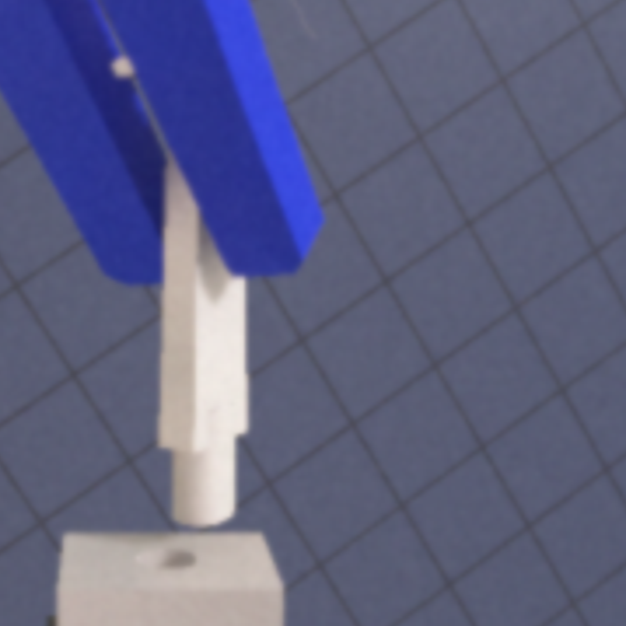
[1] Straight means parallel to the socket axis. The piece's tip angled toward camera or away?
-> away

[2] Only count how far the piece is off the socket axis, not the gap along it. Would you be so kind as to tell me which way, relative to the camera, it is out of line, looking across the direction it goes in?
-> Away from the camera

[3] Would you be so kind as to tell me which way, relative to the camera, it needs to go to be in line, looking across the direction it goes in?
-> Toward the camera

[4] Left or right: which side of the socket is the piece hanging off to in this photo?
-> right
